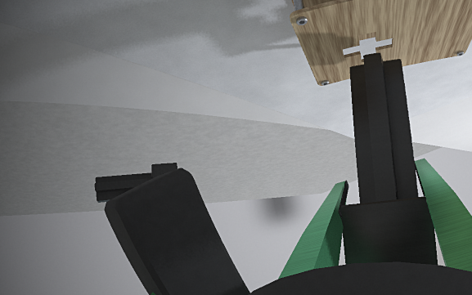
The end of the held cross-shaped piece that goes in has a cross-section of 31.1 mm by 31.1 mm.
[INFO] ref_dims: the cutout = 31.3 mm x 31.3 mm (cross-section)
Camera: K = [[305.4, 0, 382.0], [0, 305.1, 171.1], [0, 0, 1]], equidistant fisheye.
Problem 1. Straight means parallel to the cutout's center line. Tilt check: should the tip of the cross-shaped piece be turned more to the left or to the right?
left

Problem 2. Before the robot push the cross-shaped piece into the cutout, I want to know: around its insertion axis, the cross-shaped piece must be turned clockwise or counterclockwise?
Clockwise

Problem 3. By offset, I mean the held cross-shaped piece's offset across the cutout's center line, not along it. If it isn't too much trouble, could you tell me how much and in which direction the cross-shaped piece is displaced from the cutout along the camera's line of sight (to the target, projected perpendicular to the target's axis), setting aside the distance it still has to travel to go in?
4 mm away from the camera

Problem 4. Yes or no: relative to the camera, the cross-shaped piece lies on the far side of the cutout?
Yes

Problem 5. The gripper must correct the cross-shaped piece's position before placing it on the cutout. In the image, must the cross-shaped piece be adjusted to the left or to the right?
To the left

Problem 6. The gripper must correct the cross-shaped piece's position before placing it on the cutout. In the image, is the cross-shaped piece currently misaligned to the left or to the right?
To the right

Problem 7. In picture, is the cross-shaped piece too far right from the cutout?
Yes
